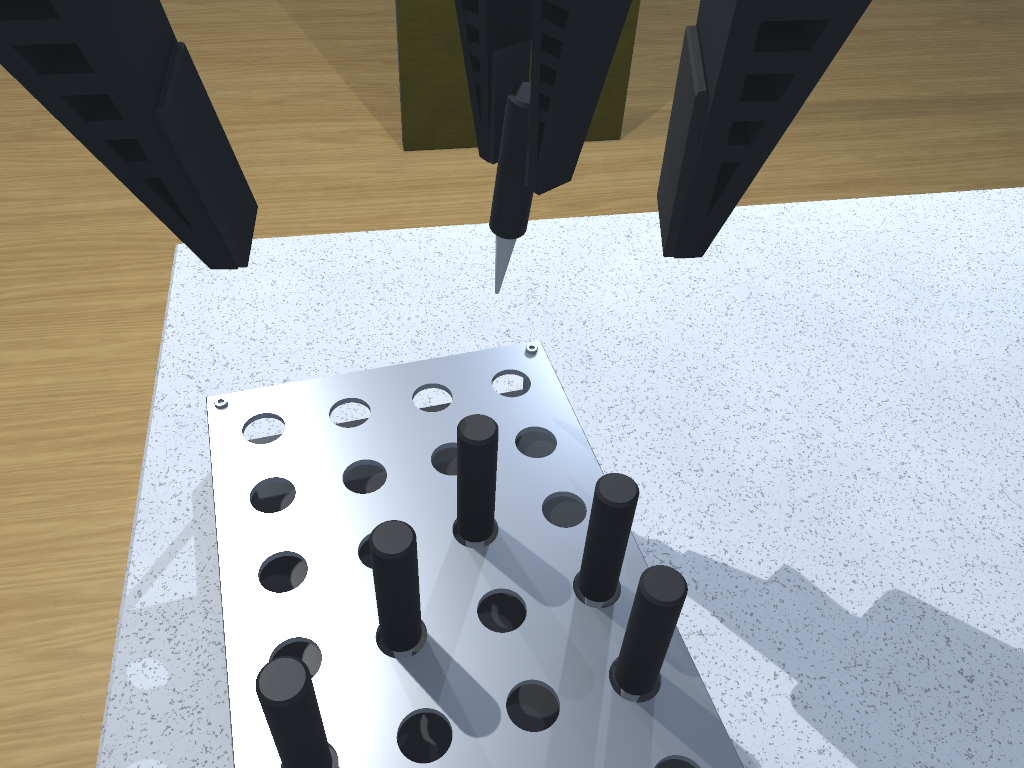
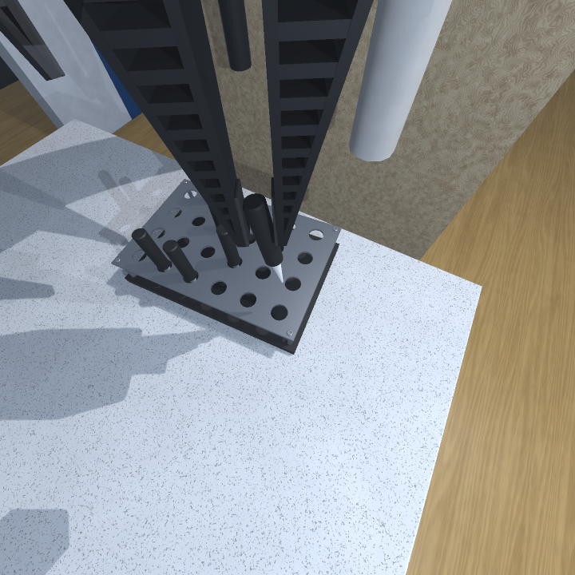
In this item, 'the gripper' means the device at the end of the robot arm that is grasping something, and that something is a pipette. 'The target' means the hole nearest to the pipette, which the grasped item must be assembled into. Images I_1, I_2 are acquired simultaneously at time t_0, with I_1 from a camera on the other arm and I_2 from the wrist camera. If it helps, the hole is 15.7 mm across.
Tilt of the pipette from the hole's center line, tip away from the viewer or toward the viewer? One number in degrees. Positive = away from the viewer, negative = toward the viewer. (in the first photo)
7
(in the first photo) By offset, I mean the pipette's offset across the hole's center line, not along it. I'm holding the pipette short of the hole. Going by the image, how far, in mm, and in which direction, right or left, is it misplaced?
7.1 mm, left
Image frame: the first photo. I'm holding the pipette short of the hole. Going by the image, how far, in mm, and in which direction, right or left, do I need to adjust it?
7.1 mm, right
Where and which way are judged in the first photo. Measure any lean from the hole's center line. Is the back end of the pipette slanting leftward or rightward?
It slants rightward.
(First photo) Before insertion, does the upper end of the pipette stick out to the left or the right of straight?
right
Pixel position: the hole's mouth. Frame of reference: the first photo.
(511, 383)
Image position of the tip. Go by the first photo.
(496, 292)
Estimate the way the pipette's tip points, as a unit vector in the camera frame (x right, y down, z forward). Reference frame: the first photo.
[-0.13, 0.61, 0.78]
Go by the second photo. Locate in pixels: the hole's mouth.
(279, 312)
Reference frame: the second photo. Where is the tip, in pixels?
(282, 281)
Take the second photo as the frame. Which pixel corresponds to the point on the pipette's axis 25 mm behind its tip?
(275, 264)
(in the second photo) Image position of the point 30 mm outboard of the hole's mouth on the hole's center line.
(278, 298)
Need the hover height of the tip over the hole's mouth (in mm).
46.9
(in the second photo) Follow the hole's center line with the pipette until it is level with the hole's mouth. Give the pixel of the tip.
(283, 306)
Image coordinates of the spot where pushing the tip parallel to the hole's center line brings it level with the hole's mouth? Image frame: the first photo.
(493, 384)
